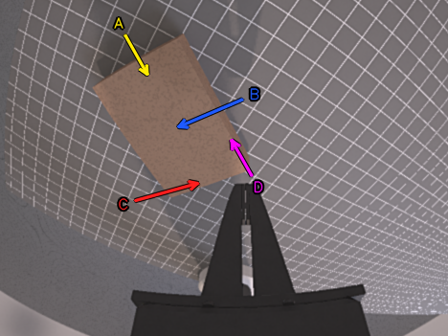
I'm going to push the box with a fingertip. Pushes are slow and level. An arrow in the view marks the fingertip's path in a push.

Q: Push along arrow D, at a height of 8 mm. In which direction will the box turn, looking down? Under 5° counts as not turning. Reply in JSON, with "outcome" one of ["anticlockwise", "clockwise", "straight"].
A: {"outcome": "anticlockwise"}
